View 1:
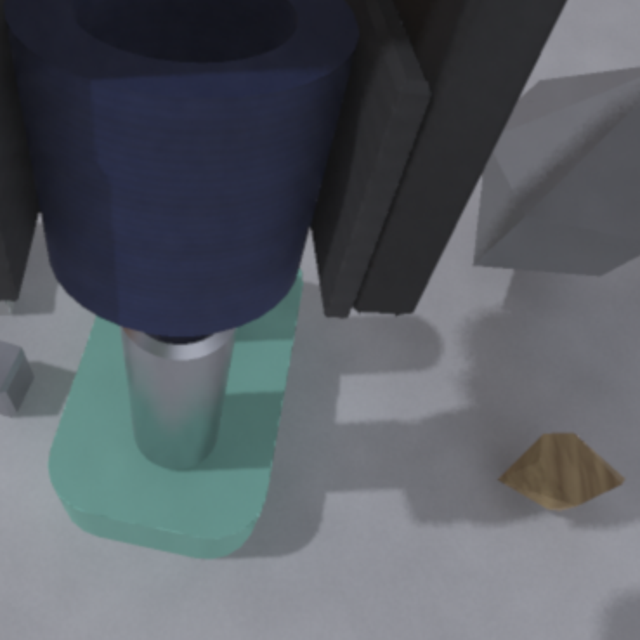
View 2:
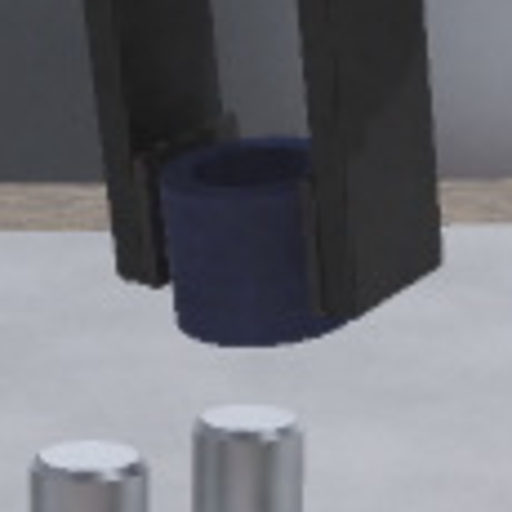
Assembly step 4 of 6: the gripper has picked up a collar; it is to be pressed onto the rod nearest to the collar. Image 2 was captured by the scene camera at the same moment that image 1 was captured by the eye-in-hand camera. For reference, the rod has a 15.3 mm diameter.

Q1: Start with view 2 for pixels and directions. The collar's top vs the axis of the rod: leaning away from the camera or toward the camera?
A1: Toward

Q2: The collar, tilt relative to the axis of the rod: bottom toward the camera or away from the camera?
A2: Away

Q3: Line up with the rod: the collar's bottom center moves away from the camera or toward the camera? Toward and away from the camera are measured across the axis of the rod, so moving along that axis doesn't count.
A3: Toward

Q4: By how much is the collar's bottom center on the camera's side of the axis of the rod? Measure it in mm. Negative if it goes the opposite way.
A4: -2.7

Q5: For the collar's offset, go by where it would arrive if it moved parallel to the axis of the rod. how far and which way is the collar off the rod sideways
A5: 2.6 mm right

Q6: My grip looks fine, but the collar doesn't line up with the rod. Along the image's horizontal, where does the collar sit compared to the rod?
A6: To the right of it.

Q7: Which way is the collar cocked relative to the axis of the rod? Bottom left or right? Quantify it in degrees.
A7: Right, 6.4 degrees

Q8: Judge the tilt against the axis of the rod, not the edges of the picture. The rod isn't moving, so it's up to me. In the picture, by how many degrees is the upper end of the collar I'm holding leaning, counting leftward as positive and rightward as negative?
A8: 6.4°
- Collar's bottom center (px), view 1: (175, 246)
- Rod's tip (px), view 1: (179, 301)
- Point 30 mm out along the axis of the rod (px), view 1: (185, 62)
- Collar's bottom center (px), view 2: (269, 313)
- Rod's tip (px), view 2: (248, 417)
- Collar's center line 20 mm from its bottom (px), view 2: (254, 171)
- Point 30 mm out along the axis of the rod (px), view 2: (251, 198)
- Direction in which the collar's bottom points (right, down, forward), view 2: [0.10, 0.91, 0.40]
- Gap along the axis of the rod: 13.8 mm
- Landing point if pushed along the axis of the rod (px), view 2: (267, 412)
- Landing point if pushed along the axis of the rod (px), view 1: (174, 326)

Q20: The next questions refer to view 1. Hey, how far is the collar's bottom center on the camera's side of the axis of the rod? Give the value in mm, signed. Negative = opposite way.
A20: 3.7

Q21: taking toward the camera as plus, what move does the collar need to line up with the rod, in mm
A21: -3.7 mm
